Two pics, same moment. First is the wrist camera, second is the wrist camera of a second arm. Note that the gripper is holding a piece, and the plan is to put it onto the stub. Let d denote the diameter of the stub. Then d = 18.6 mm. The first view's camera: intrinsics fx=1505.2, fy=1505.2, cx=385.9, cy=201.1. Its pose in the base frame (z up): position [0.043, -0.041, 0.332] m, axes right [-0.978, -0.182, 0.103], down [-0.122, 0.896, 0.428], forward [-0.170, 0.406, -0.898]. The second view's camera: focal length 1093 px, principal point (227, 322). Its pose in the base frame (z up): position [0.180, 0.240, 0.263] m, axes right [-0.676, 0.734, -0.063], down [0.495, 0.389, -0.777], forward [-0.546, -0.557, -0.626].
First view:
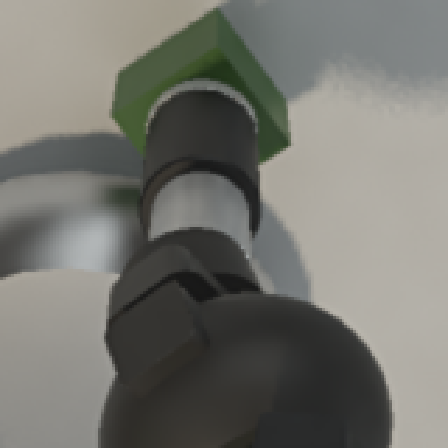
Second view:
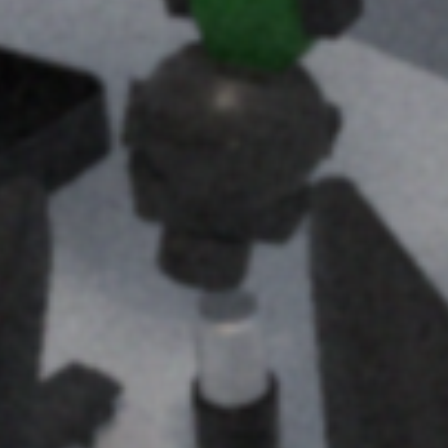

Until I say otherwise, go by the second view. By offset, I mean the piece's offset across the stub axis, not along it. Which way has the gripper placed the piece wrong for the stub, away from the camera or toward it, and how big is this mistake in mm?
Away from the camera, 1.4 mm.
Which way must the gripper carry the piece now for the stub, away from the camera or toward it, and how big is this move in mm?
Toward the camera, 1.4 mm.
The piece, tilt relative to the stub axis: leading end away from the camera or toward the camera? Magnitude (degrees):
7° toward
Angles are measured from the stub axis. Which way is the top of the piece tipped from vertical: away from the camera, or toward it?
away
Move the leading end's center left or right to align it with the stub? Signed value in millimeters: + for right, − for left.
5.7
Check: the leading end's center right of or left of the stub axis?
left
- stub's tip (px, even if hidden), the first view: (199, 279)
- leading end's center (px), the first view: (184, 282)
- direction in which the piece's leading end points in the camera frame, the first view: [-0.35, -0.54, 0.77]
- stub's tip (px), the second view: (227, 305)
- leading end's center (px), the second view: (201, 268)
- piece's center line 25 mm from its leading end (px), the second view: (221, 176)
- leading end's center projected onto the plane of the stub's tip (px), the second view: (204, 303)
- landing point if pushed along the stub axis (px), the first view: (185, 252)
